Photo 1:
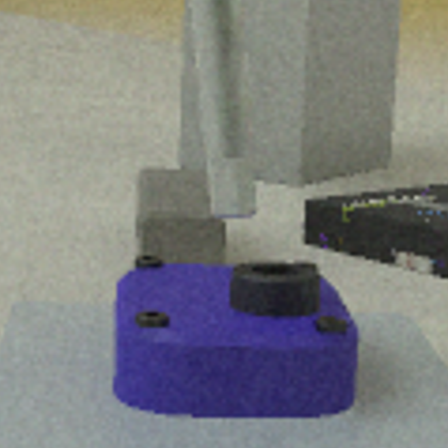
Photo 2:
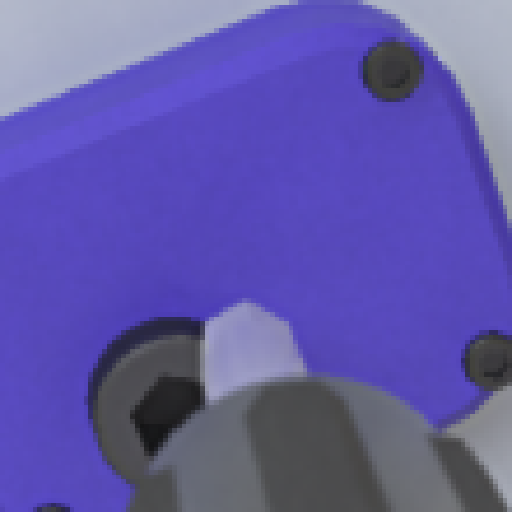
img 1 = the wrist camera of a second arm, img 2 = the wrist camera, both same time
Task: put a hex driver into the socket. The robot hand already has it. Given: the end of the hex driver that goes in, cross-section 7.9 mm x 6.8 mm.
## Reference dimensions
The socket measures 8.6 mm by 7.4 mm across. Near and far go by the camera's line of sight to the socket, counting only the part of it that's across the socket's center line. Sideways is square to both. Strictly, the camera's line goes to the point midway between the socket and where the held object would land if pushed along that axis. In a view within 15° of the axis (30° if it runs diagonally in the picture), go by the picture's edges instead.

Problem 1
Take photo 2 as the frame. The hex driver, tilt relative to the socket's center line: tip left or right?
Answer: Right

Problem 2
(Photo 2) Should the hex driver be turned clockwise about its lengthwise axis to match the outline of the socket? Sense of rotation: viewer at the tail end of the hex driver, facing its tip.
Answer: No

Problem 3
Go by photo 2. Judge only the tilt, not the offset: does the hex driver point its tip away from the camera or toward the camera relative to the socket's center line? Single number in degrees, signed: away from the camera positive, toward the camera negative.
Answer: 7

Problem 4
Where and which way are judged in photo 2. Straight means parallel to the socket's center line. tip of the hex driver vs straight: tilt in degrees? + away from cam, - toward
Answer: +7°

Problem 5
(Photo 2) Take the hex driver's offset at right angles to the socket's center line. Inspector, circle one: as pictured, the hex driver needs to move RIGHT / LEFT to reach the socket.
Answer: Left

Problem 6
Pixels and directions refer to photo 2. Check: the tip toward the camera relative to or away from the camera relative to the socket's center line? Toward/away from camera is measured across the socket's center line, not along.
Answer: Toward

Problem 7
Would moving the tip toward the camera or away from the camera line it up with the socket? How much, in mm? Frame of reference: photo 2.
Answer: Away, 6.4 mm
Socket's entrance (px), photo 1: x=276, y=270
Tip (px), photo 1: x=234, y=214
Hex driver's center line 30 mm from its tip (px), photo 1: x=218, y=28
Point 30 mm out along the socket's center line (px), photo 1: x=285, y=83
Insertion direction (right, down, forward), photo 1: [-0.08, 0.95, 0.29]
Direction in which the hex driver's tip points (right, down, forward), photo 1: [0.03, 0.94, 0.35]
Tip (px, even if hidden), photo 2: x=244, y=346
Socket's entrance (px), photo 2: x=178, y=419
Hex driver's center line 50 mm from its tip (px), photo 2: x=288, y=495
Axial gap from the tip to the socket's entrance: 7.5 mm
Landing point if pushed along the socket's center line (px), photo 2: x=232, y=319
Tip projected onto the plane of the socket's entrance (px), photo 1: x=232, y=259
